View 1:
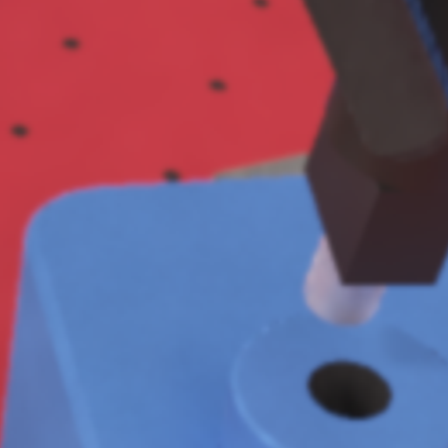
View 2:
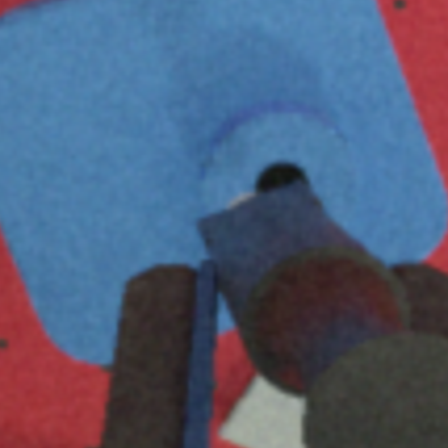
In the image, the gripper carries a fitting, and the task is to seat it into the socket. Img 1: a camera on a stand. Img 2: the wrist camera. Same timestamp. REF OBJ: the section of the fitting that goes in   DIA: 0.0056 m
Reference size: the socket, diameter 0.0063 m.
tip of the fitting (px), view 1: [339, 298]
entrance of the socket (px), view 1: [349, 390]
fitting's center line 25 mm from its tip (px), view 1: [434, 59]
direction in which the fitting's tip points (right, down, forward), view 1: [-0.15, 0.70, 0.70]
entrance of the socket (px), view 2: [282, 187]
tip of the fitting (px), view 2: [250, 217]
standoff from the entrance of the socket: 5.3 mm
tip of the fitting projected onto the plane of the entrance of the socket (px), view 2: [248, 203]
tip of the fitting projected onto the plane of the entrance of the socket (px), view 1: [328, 351]

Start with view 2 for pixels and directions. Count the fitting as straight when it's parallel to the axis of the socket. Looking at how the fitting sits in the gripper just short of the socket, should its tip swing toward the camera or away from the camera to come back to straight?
Its tip should swing 5° toward the camera.

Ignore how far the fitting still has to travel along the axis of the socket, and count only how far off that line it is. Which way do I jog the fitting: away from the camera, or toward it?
toward

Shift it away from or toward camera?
Toward

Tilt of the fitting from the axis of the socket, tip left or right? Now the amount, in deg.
left, 6°

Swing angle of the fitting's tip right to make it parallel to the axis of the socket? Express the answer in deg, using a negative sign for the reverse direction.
6

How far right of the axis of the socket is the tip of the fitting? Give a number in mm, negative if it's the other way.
-4.0

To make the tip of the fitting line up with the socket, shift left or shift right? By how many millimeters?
right, 4.0 mm

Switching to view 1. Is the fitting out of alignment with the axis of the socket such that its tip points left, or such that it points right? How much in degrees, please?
left, 7°

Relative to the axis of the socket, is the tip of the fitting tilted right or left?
left

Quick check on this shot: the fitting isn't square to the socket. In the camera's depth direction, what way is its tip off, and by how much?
Away from the camera, 5°

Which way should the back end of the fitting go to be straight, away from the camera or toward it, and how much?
Away from the camera, 5 degrees.
